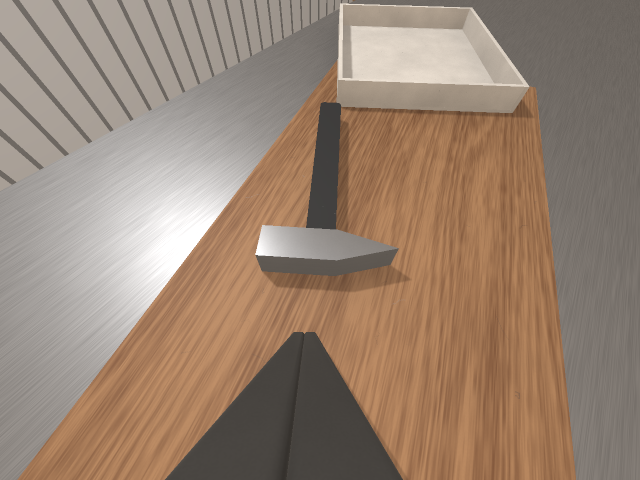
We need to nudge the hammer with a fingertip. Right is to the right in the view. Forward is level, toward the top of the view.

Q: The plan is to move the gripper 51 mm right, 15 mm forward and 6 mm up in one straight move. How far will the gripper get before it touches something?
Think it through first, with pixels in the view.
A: Path of the gripper's tip: [304, 339] to [402, 307]
Height above the table: 10 mm to 16 mm
Nothing is in the way.
Answer: All the way

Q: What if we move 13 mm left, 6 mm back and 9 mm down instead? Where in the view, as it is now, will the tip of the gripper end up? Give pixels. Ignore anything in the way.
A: [280, 355]

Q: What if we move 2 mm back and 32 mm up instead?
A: [301, 326]

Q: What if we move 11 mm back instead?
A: [303, 363]

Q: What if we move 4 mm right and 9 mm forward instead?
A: [312, 321]

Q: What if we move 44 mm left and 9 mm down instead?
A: [223, 343]

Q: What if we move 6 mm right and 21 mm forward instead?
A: [316, 300]

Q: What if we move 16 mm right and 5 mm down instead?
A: [335, 342]

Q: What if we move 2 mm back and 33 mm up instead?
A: [301, 328]
